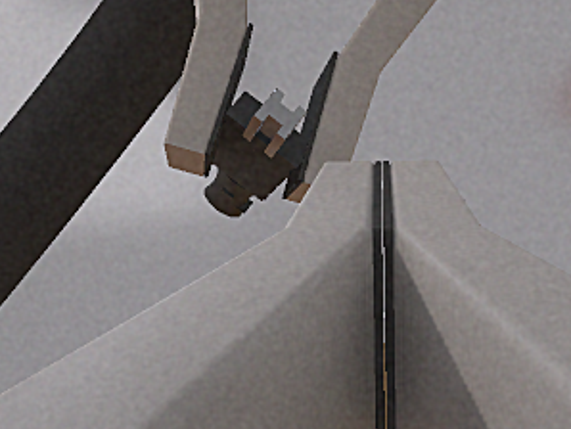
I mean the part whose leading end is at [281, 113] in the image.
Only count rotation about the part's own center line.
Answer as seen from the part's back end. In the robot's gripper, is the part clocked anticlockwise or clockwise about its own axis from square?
anticlockwise

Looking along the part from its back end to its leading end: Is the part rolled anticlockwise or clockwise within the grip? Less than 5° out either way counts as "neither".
anticlockwise

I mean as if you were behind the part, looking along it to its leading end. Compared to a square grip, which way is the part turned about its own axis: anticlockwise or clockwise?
anticlockwise

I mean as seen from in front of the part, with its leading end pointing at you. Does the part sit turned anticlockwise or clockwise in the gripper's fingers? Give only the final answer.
clockwise

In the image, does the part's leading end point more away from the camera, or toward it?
toward
